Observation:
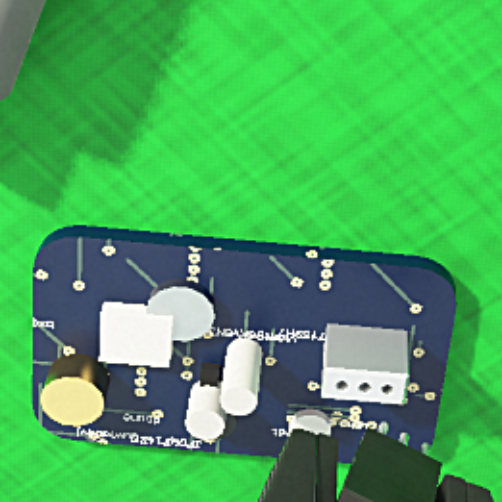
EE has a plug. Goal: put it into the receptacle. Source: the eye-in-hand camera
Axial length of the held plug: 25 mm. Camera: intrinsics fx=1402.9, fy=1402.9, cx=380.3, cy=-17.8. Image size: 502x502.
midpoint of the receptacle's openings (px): [365, 388]
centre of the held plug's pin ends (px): [404, 437]
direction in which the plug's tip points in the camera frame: [0.11, -0.01, 0.99]
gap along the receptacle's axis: 4 mm
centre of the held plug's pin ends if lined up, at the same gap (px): [364, 417]
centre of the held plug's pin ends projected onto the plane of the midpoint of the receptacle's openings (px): [404, 408]
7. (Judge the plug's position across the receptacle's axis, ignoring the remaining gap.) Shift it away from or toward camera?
Toward
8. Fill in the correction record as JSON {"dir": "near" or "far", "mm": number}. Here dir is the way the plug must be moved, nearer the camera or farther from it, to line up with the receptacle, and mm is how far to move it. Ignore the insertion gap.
{"dir": "near", "mm": 3}
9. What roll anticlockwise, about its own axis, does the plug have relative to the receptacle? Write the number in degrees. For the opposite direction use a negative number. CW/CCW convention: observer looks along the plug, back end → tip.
-16.7
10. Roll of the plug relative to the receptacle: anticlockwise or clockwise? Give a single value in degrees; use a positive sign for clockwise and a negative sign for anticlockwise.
16.7
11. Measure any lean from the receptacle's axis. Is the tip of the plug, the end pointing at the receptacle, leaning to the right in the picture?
Yes
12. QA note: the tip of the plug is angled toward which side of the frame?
Right
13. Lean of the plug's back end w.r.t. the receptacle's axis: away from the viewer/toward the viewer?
toward
